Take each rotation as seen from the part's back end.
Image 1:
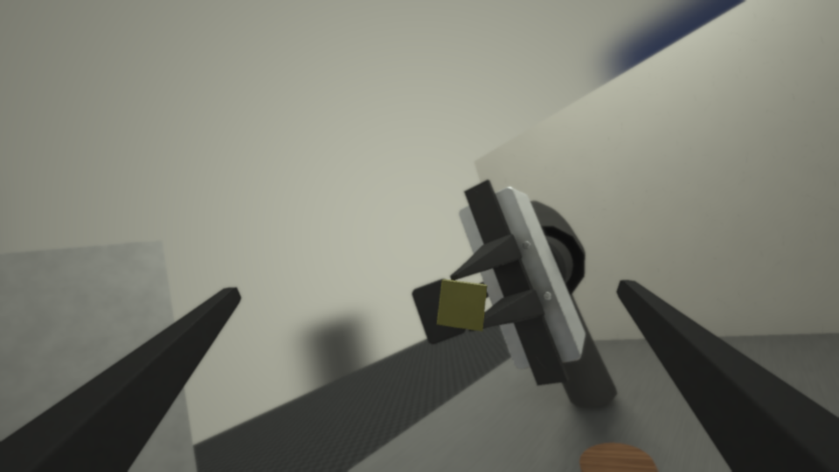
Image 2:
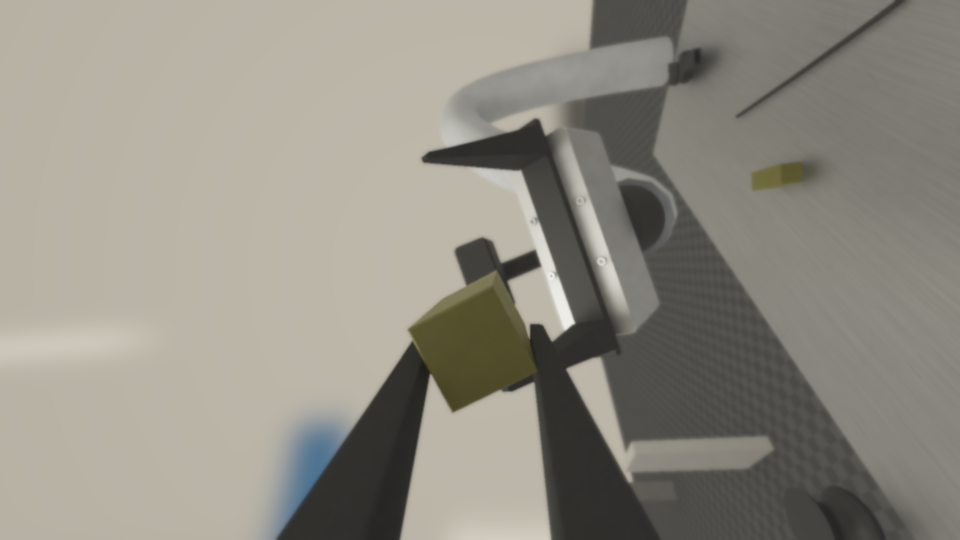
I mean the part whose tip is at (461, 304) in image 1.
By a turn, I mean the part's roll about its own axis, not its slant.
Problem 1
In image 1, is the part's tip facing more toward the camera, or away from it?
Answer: toward
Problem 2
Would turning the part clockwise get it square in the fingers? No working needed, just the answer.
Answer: yes
